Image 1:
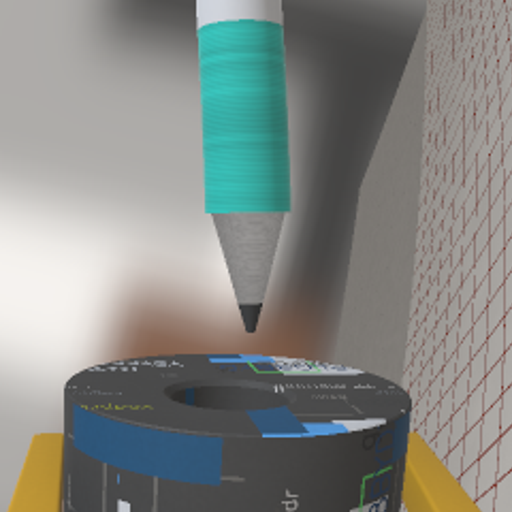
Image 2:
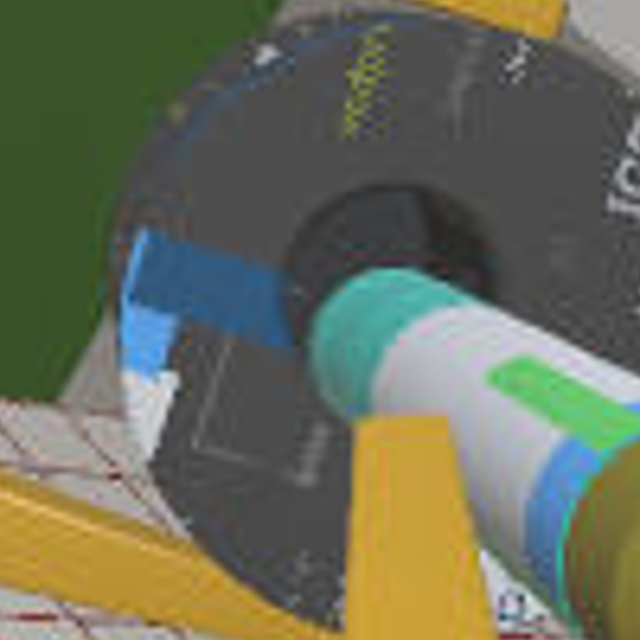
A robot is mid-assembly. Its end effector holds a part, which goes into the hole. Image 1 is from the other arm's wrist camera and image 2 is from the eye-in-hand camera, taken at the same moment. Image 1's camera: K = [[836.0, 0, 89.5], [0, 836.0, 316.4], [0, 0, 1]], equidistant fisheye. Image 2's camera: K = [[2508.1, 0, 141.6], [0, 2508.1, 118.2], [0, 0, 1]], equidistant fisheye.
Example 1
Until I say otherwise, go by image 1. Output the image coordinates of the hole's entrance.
(230, 393)
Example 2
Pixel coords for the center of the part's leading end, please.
(250, 332)
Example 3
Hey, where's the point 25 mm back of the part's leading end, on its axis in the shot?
(246, 169)
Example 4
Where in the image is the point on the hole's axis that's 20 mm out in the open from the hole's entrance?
(234, 269)
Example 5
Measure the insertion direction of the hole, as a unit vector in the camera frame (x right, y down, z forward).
[-0.01, 0.99, 0.15]
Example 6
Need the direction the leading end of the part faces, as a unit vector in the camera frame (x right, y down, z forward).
[0.04, 0.99, 0.12]
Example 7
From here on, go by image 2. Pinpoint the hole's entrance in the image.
(393, 300)
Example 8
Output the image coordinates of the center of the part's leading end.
(354, 324)
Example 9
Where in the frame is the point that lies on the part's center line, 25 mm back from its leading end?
(406, 360)
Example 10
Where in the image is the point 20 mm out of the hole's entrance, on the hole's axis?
(425, 333)
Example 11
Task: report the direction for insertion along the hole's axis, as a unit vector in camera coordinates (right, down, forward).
[-0.04, -0.07, 1.00]
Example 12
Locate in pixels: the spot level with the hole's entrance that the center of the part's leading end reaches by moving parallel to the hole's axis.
(340, 307)
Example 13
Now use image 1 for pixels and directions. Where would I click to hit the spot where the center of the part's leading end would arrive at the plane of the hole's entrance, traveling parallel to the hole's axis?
(247, 400)
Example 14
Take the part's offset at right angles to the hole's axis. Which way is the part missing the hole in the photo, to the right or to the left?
It's missing it to the right.
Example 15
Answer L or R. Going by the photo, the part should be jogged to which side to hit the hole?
L
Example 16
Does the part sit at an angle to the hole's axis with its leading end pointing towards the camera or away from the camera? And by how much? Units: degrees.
1 degree towards
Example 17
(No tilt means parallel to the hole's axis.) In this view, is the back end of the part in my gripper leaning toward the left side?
Yes
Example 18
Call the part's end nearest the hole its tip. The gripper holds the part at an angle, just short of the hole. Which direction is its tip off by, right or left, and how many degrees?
Right, 3 degrees
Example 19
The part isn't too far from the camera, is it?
No, it isn't.
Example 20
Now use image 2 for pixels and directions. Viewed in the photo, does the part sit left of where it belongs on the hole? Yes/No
Yes
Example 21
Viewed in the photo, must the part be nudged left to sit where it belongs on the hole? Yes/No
No
